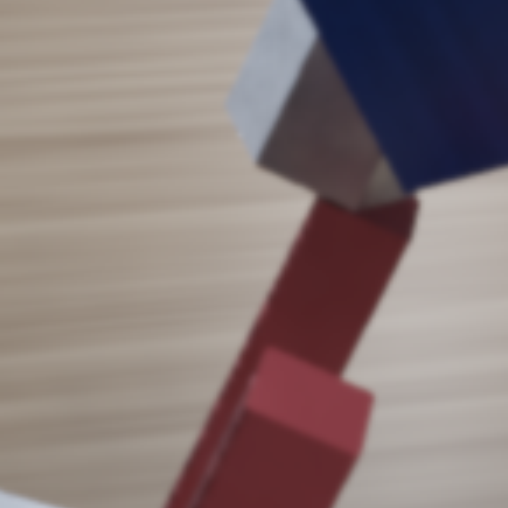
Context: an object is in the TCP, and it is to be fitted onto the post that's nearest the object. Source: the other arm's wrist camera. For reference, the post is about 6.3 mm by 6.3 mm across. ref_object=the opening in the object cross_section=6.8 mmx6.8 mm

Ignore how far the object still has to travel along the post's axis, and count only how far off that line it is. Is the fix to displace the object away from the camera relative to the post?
No

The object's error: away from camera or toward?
Away from the camera.

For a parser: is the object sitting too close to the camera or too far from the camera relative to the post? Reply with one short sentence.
It is too far from the camera.

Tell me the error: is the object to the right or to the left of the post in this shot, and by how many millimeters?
To the left, 4.3 millimeters

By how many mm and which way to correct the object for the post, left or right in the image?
4.3 mm right

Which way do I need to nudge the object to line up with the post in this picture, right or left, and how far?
Right, 4.3 mm
